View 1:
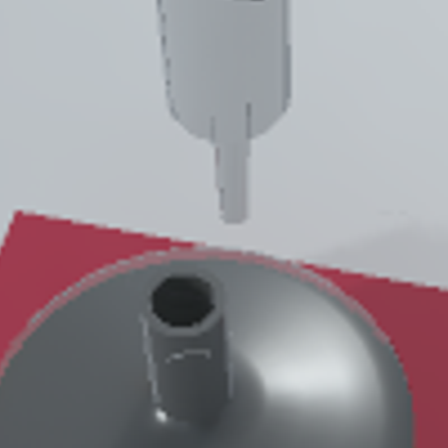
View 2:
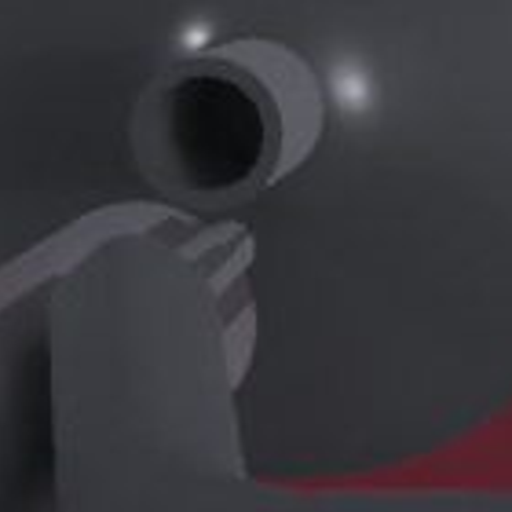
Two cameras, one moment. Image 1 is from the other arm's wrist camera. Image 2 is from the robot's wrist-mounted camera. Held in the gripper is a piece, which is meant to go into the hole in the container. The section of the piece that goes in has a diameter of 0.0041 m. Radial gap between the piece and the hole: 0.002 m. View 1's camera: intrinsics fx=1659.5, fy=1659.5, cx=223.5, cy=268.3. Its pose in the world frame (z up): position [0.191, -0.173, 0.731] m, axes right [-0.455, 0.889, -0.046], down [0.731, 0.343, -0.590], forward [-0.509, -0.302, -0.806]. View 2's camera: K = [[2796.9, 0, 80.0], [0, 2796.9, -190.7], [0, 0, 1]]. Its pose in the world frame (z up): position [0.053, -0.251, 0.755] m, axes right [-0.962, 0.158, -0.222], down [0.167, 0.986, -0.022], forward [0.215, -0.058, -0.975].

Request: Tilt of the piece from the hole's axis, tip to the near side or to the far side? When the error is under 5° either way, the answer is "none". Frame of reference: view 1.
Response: none
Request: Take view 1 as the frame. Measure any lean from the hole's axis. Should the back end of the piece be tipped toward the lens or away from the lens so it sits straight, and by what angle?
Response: Away from the lens, 4°
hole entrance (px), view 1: (183, 300)
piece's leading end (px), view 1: (235, 213)
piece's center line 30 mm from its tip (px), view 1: (225, 46)
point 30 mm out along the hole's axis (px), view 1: (165, 144)
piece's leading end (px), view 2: (229, 246)
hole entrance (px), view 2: (205, 133)
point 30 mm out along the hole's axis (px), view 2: (115, 179)
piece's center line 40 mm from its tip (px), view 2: (53, 389)
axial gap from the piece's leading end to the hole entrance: 17 mm
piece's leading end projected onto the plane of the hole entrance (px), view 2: (270, 215)
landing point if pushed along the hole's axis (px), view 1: (240, 296)
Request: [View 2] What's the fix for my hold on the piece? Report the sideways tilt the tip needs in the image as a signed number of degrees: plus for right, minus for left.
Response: -3°
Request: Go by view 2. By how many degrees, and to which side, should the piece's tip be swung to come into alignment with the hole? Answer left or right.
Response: 3 degrees, left
